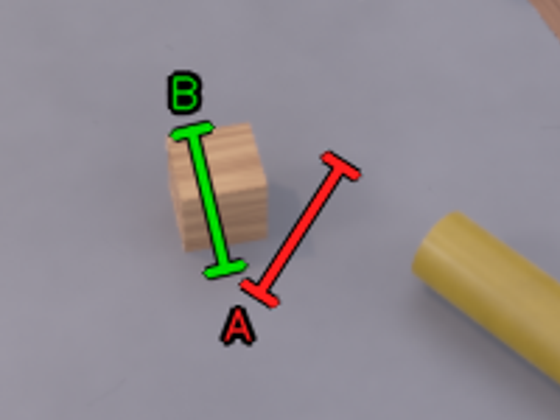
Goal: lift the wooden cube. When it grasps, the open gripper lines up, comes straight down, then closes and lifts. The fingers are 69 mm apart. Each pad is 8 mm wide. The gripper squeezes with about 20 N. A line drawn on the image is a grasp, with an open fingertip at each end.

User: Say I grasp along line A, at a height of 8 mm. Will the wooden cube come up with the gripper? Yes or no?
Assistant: No
